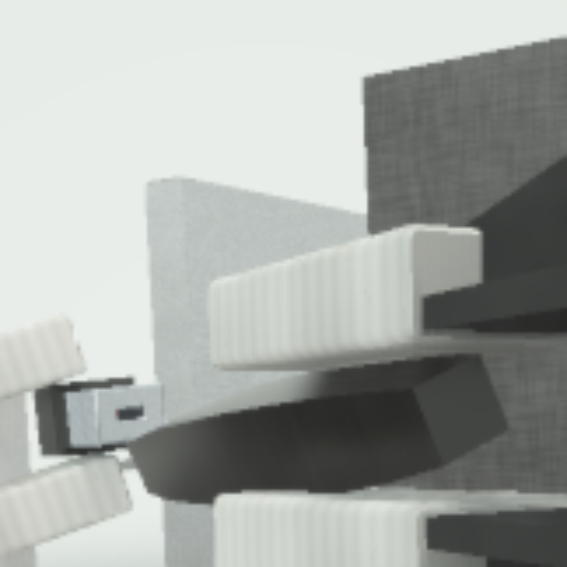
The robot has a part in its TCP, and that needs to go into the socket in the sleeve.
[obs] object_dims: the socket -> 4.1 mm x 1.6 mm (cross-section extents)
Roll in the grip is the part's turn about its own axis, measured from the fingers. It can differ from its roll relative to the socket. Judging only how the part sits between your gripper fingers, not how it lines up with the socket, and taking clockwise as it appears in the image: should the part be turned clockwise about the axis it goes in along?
Yes

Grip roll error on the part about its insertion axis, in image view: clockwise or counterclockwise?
counterclockwise

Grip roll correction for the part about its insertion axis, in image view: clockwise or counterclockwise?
clockwise

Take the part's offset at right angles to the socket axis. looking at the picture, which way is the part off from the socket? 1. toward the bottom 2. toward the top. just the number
1

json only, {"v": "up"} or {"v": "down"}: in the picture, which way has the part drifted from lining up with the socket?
{"v": "down"}

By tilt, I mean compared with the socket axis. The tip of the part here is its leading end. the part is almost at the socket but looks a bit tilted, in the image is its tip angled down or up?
its tip is angled down.

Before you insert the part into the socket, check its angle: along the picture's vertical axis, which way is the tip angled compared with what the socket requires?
Down

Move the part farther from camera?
Yes

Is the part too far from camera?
No
